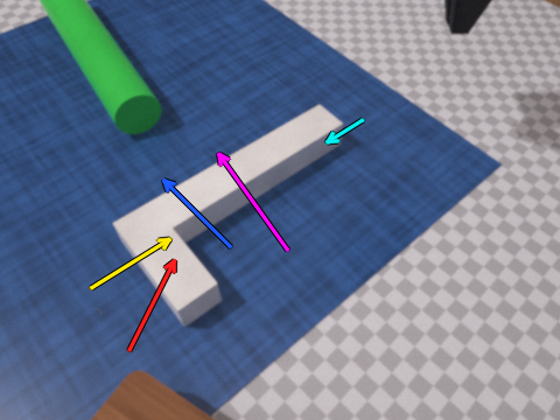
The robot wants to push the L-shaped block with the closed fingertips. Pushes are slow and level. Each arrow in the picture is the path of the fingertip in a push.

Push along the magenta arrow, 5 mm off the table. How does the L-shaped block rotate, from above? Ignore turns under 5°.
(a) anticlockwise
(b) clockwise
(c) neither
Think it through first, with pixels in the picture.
The push goes from [287, 249] to [219, 154].
In the picture, it goes mostly up.
The center of mass is at [227, 198].
The push's line passes right of the center of mass.
Pushing up, right of the center of mass, turns it counterclockwise.
Answer: a
